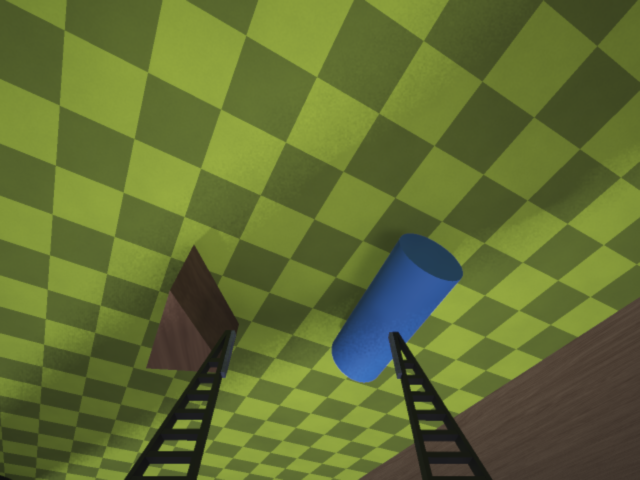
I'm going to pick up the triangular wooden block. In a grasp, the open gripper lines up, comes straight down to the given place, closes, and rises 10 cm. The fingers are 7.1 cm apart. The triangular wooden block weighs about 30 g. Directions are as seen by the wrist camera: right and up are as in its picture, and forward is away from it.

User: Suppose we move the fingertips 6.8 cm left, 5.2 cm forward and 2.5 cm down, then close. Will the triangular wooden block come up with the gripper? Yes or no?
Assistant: No

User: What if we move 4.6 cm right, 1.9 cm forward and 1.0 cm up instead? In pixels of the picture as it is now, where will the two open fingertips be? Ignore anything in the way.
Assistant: (332, 303) and (468, 304)

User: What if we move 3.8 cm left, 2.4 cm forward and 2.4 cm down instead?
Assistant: (175, 364) and (307, 364)
